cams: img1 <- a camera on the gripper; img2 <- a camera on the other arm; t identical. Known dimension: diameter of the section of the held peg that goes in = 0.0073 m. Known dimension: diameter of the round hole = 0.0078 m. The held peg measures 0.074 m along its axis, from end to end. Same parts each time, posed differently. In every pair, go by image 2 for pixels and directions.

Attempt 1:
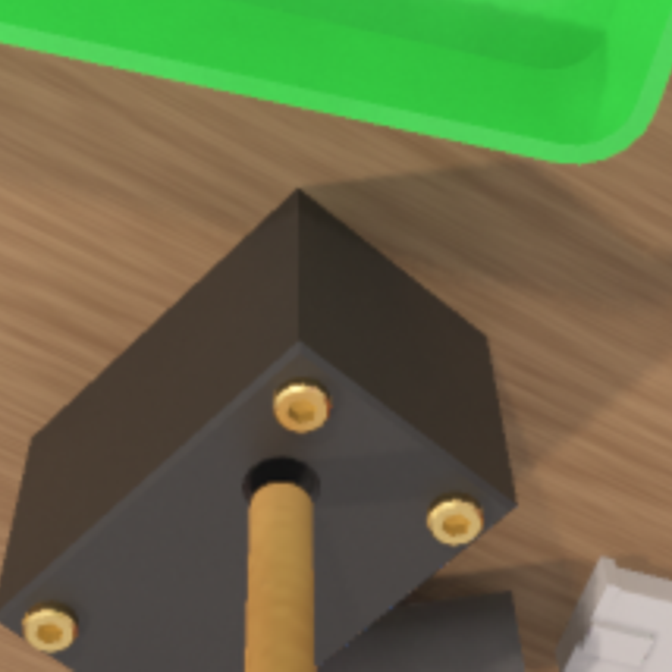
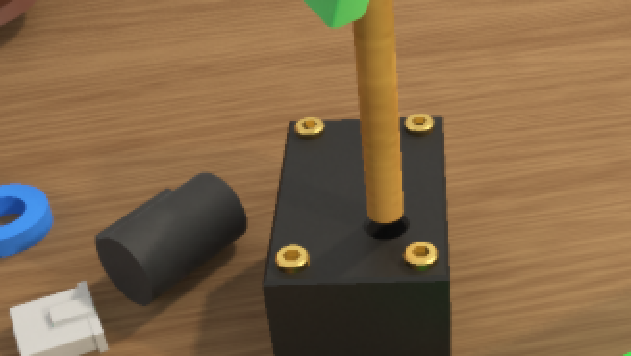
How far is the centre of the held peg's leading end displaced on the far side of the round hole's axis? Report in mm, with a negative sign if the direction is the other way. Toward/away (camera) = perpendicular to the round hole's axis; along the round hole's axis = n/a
0.0

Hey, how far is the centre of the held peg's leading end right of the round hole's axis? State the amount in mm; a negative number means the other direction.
0.0

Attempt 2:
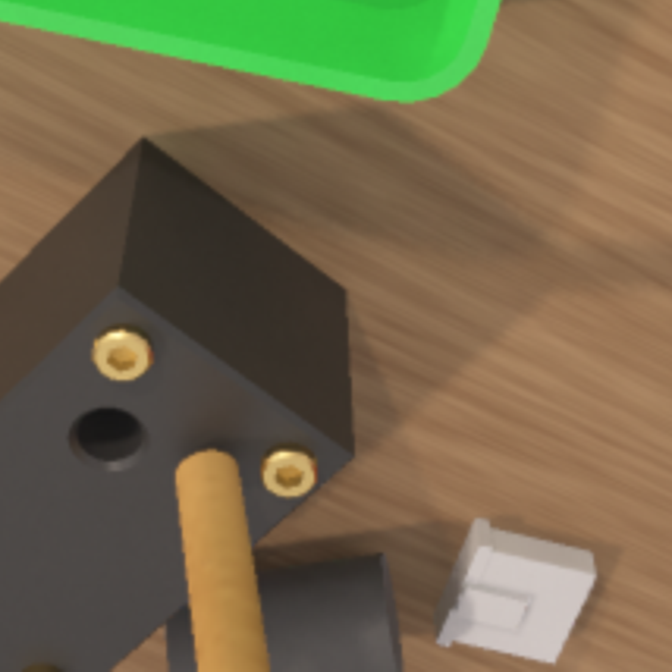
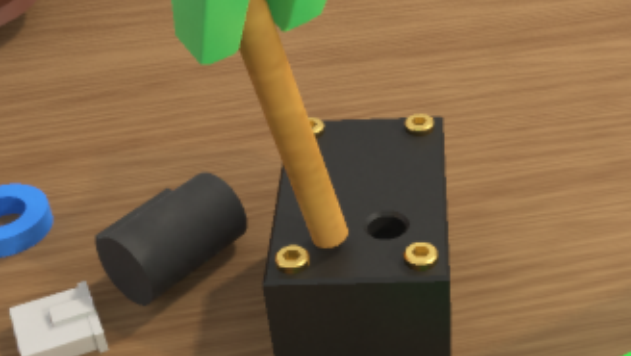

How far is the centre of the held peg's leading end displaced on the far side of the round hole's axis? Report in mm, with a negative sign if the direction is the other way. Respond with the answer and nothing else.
-4.0

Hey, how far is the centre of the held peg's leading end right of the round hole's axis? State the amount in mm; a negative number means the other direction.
-11.1

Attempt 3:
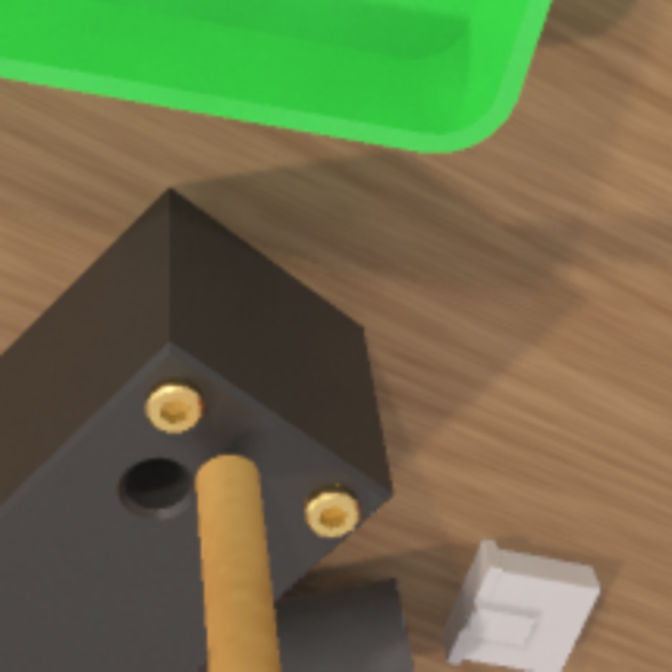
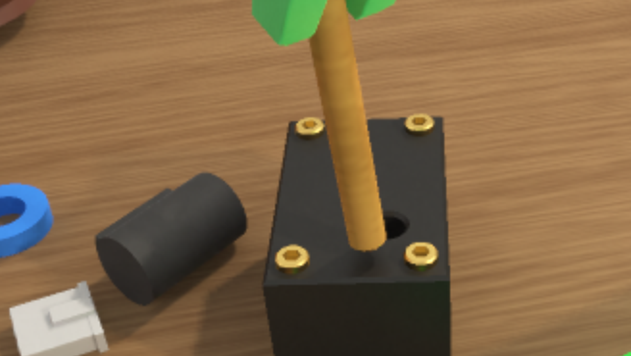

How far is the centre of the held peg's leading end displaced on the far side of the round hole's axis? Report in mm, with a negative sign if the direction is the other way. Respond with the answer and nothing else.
-8.5

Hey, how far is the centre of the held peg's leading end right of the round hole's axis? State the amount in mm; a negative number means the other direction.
-3.8

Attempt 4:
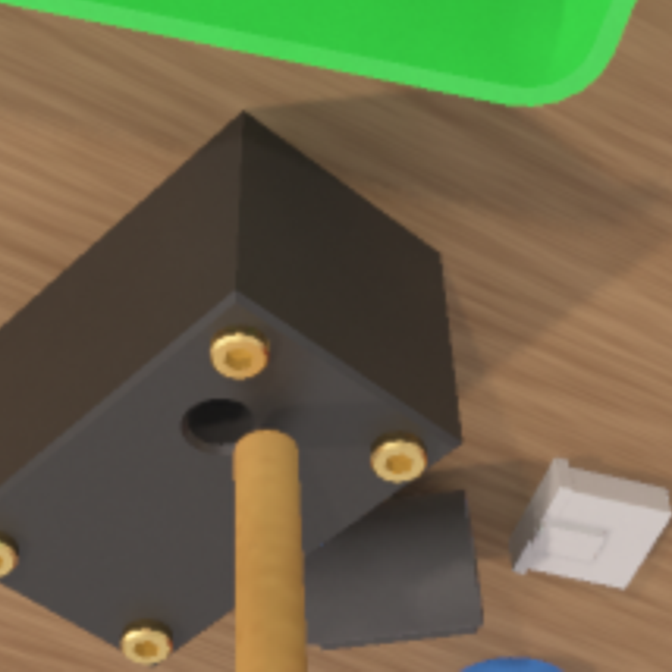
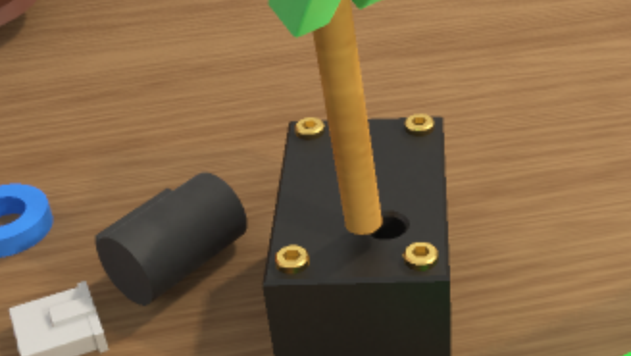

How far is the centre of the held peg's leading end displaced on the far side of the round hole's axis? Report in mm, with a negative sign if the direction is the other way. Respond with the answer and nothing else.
-3.0

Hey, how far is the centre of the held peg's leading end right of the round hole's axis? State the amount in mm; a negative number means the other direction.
-4.4

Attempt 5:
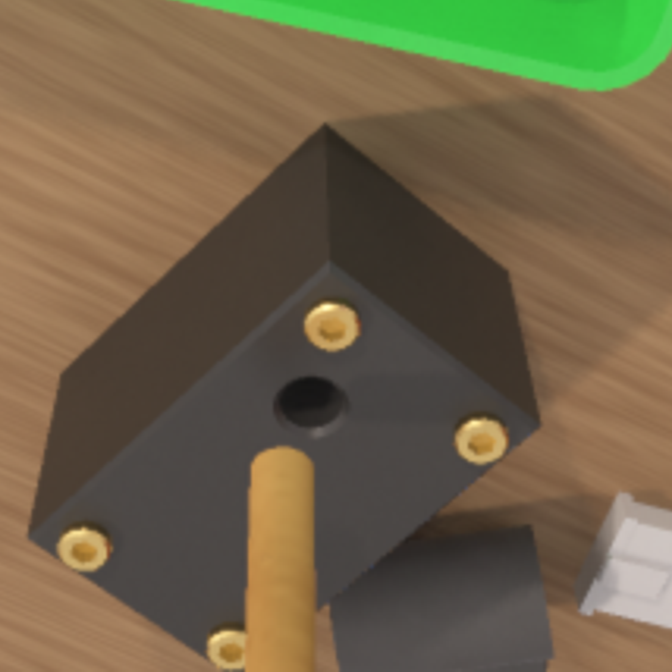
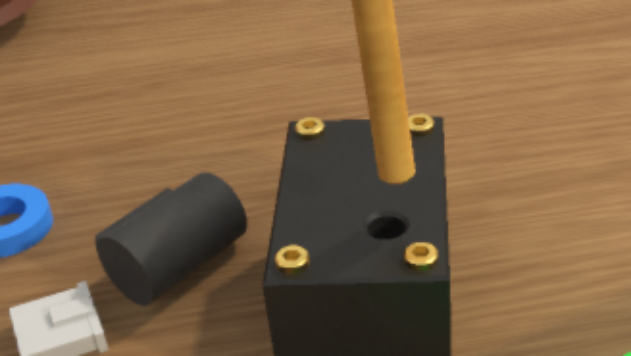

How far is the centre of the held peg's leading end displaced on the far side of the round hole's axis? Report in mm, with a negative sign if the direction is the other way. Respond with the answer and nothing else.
+2.1

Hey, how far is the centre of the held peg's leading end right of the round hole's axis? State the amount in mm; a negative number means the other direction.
+2.8
